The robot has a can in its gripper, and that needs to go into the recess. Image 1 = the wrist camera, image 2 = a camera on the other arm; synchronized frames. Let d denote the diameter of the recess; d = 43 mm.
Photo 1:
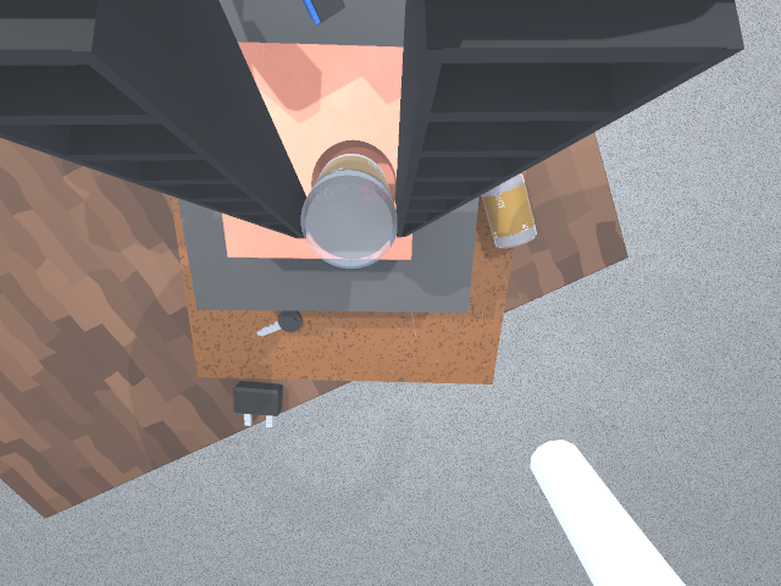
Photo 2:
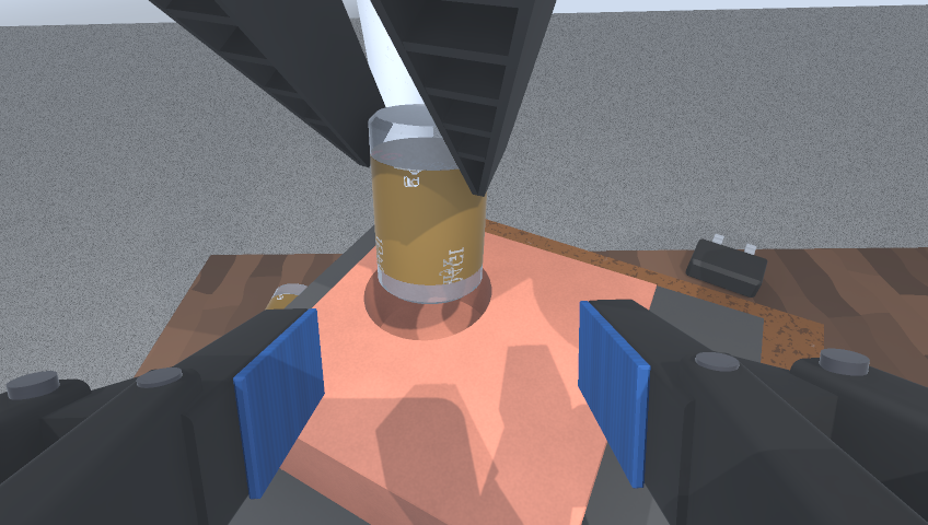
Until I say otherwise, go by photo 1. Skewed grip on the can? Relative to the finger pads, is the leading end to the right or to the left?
left
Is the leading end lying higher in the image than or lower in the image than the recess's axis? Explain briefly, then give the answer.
Leading end at [353, 190], recess at [354, 186]
Gap along the axis ≈ 3.8 mm
Pushed straight in, it lands at [354, 190]
Its miss has a component of 3.7 px toward the bottom of the picture
Scale that way ≈ 2.09 px/mm
Offset = 3.7 / 2.09 = 1.8 mm
Answer: lower
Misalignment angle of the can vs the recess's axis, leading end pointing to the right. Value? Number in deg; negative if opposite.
-3
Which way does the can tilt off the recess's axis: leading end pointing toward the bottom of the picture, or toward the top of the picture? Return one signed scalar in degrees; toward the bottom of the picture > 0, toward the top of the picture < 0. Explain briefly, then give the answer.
Leading end at [353, 190]
50 mm back along its center line: [350, 224]
If it were straight, that would be at [340, 190]
The difference has a component of 34.2 px toward the bottom of the picture
At about 2.93 px/mm, that's 34.2 / 2.93 = 11.7 mm
Its rear end leans asin(11.7 / 50) = 14° that way, so its leading end points toward the top of the picture
Answer: -14
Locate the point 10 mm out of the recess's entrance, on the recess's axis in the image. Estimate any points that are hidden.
[352, 186]
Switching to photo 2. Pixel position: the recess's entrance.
[428, 289]
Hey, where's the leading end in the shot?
[430, 278]
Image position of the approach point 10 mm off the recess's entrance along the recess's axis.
[425, 268]
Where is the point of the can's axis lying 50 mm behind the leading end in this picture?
[430, 126]
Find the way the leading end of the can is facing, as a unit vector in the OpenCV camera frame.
[-0.03, 0.88, 0.48]
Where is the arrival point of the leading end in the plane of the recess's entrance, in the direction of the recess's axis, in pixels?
[431, 286]
